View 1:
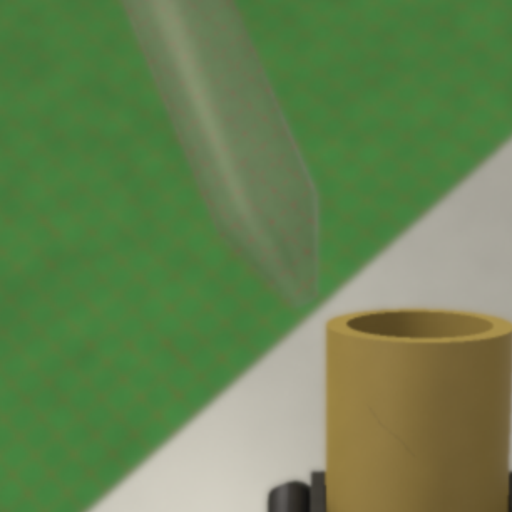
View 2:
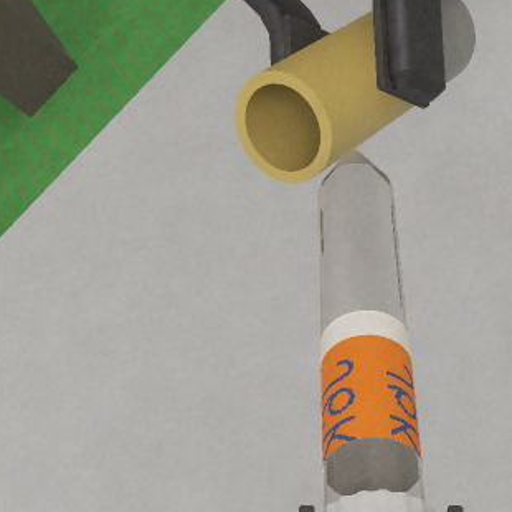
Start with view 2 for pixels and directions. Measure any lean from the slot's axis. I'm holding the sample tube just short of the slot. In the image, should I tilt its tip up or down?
Down

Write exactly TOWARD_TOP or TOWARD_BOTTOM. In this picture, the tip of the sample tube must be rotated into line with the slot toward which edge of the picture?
TOWARD_BOTTOM

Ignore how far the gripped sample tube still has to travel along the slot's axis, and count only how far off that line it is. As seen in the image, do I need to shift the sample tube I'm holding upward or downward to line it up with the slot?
upward

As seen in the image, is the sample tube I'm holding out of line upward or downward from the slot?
downward

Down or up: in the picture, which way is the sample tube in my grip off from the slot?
down

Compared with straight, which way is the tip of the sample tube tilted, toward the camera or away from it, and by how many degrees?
Away from the camera, 20°

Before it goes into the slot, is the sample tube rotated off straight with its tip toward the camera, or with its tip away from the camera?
It's rotated with its tip away from the camera.

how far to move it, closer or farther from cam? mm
farther, 10 mm

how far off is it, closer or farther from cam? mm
closer, 10 mm

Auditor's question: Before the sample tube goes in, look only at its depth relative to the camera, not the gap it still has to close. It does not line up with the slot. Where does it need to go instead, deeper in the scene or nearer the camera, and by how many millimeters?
Deeper in the scene, 10 mm
